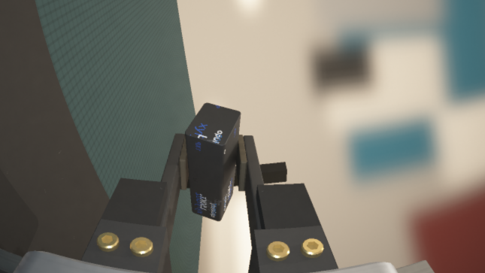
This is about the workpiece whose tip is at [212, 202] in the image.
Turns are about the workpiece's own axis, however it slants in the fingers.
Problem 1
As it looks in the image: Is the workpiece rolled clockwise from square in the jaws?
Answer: yes

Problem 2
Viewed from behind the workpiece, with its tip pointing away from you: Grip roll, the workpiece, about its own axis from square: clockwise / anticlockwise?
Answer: clockwise

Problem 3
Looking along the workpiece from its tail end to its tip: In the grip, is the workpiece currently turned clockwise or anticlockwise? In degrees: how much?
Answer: clockwise, 21°
